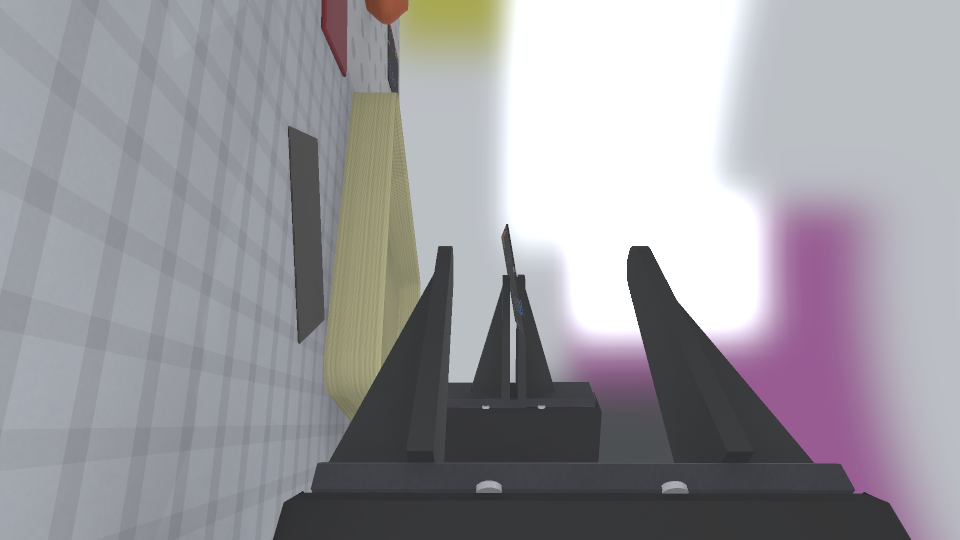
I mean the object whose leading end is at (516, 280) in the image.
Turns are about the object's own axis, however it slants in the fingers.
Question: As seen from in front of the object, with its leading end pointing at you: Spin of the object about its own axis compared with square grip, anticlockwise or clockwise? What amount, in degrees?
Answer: anticlockwise, 9°
